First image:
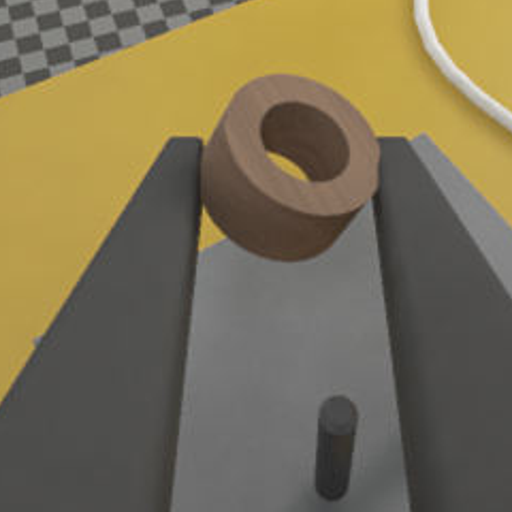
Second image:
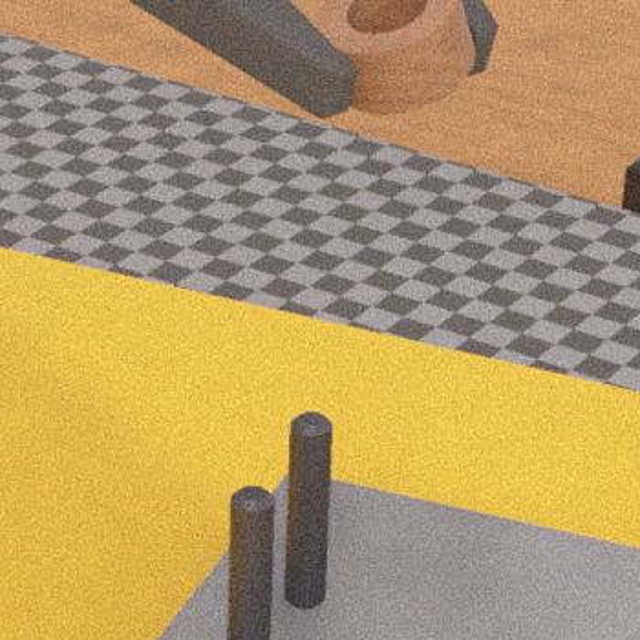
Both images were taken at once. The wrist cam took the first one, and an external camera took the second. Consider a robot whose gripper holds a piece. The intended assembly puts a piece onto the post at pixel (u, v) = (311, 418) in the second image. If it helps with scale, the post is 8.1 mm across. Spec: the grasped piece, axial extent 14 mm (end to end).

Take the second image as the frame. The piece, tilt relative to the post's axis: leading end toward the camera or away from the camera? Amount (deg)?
away, 14°
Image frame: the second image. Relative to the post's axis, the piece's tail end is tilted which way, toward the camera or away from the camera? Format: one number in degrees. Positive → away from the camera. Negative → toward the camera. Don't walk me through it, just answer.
-14
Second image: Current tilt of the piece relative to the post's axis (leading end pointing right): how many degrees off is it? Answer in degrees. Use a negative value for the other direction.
16
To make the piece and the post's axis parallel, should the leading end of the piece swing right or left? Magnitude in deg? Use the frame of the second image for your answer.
left, 16°
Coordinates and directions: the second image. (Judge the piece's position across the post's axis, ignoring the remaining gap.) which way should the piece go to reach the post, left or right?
left
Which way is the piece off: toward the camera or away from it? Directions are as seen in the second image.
Away from the camera, 3.5 mm.
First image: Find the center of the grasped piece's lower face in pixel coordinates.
(272, 190)
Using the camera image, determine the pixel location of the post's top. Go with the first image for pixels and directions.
(338, 412)
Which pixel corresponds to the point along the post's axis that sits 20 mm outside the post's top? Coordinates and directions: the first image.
(343, 368)
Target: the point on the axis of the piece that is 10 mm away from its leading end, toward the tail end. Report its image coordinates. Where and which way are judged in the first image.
(296, 154)
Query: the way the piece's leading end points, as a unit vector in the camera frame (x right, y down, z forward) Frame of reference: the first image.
[-0.37, 0.67, 0.65]
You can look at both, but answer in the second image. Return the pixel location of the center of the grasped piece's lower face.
(405, 69)
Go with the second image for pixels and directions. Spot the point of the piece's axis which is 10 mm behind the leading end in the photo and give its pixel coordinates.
(392, 24)
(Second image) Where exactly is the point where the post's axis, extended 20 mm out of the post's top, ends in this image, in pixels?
(315, 323)
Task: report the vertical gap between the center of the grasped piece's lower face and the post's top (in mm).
69.4 mm
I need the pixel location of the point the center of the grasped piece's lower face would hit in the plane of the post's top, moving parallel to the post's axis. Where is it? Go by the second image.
(387, 412)
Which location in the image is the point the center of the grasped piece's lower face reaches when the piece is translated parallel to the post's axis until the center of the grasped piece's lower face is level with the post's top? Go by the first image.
(274, 382)
